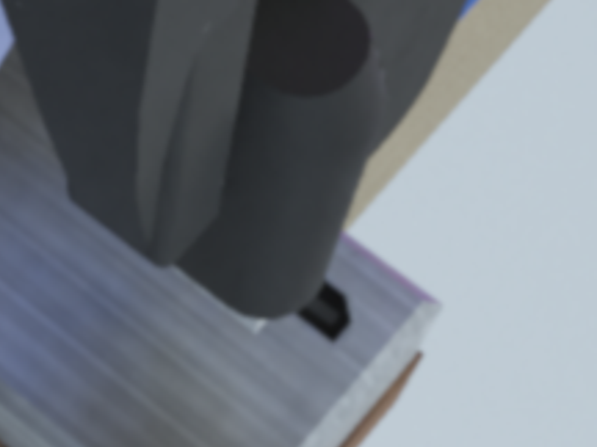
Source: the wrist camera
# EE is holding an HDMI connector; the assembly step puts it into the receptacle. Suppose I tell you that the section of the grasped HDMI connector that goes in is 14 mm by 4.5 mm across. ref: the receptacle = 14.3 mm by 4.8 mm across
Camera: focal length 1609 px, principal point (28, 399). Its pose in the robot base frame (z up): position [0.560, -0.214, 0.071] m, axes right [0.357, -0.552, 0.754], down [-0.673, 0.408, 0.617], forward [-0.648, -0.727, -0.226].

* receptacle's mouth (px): (290, 282)
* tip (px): (209, 268)
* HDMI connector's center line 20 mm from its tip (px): (226, 171)
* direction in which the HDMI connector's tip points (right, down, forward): [0.04, 0.30, 0.95]
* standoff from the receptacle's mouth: 12.5 mm
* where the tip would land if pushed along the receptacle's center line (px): (200, 317)
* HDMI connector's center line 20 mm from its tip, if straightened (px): (226, 171)
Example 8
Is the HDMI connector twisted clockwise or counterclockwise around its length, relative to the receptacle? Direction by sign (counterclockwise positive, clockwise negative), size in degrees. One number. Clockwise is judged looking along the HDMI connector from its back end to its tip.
0.0
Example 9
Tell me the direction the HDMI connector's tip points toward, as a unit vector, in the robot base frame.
[-0.81, -0.59, 0.00]
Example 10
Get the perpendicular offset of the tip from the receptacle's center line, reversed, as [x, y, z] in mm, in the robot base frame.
[5.0, -6.8, 4.3]
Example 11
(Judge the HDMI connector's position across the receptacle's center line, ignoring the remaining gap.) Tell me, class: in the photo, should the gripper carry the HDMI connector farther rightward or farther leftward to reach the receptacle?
It should carry it farther rightward.
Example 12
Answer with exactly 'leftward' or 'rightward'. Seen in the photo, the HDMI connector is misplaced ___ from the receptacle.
leftward
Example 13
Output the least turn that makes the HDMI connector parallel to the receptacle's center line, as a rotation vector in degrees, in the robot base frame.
[0, 0, 0]
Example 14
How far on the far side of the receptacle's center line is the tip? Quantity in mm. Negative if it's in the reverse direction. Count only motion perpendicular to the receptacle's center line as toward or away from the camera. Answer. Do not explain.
-5.7
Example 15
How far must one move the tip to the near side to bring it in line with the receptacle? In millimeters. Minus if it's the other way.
-5.7
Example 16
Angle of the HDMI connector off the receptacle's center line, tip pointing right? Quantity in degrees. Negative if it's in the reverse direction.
0.0
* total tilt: 0.0°
